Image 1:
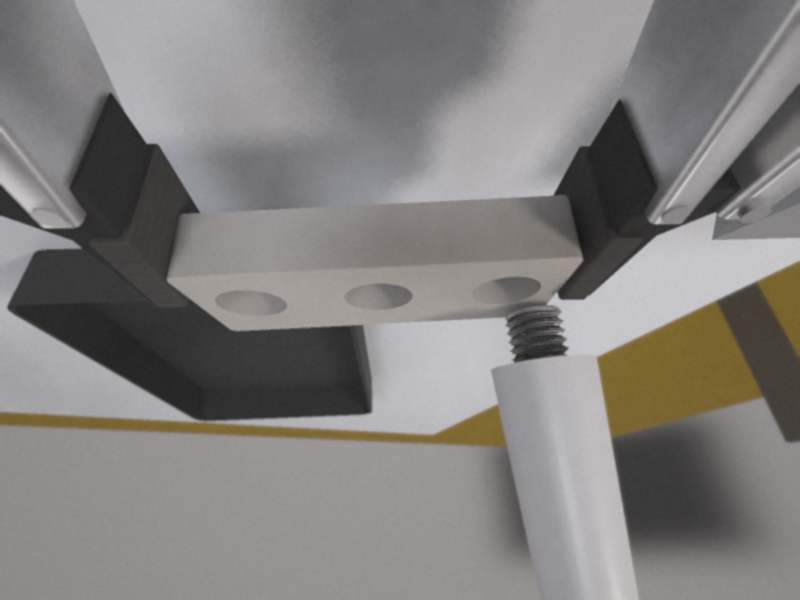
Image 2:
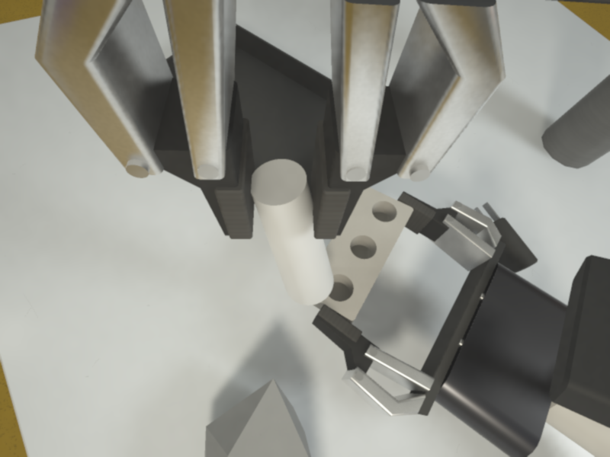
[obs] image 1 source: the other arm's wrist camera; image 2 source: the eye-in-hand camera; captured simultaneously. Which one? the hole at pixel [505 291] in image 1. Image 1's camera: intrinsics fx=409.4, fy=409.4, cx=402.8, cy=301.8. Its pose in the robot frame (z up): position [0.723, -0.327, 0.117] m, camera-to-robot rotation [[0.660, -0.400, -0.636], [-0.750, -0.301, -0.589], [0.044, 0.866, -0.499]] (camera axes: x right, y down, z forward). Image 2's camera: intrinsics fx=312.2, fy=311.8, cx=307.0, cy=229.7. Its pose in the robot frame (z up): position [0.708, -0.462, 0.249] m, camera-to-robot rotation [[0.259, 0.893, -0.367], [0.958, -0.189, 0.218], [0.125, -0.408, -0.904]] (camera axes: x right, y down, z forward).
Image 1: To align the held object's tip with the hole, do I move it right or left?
Left
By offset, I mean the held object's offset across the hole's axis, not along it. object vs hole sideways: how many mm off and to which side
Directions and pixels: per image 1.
5.8 mm, right
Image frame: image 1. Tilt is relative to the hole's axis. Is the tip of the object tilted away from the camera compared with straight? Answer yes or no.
no
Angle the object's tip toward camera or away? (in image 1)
away
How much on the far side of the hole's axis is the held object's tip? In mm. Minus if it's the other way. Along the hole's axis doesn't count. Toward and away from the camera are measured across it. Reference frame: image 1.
16.3
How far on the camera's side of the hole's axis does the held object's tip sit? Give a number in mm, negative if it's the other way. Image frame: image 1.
-16.3
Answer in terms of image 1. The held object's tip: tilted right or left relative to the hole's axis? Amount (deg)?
Left, 1°
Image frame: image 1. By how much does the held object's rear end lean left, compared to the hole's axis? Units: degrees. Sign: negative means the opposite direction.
-1
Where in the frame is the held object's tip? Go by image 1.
(531,312)
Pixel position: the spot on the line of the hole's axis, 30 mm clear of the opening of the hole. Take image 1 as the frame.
(523,411)
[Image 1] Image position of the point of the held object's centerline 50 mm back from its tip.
(568,502)
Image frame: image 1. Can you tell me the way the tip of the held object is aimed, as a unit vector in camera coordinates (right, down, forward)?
[-0.10, -0.96, 0.27]
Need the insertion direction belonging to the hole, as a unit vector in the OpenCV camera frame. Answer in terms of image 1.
[-0.05, -0.93, 0.37]
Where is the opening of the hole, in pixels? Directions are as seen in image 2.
(339,287)
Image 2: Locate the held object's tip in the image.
(311,289)
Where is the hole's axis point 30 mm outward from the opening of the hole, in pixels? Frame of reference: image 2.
(345,269)
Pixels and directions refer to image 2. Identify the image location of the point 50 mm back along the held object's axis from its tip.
(301,255)
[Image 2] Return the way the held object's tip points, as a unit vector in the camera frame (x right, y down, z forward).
[0.11, 0.48, 0.87]
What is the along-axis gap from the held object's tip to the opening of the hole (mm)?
1.0 mm
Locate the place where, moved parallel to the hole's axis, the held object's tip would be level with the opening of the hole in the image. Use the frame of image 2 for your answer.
(311,289)
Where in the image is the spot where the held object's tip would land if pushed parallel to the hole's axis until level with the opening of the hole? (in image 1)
(531,308)
